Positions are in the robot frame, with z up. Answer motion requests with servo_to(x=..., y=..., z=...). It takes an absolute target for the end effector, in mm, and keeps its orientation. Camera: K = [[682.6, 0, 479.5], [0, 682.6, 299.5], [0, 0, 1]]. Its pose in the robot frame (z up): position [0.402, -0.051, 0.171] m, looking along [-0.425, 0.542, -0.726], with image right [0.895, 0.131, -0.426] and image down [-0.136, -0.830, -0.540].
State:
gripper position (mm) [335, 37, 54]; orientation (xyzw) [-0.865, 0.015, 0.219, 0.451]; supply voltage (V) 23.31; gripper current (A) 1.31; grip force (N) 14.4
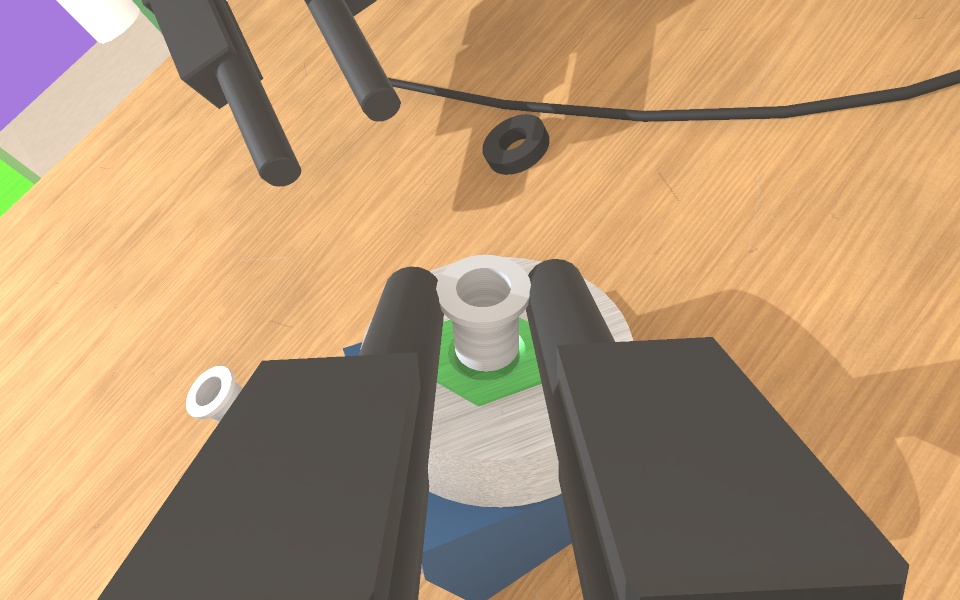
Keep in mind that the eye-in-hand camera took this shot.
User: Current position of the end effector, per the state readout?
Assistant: [335, 37, 54]

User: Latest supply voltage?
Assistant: 23.31 V
